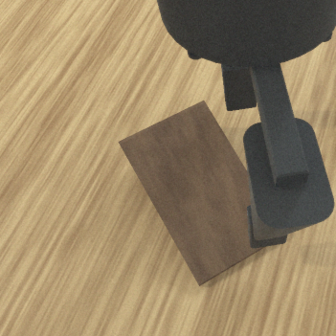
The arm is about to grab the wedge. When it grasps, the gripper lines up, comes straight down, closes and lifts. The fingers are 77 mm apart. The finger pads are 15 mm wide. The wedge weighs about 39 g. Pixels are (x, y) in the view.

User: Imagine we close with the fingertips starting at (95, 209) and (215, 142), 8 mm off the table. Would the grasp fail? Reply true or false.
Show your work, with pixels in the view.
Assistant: Way in: a finger hits the wedge at (212, 114).
Answer: true
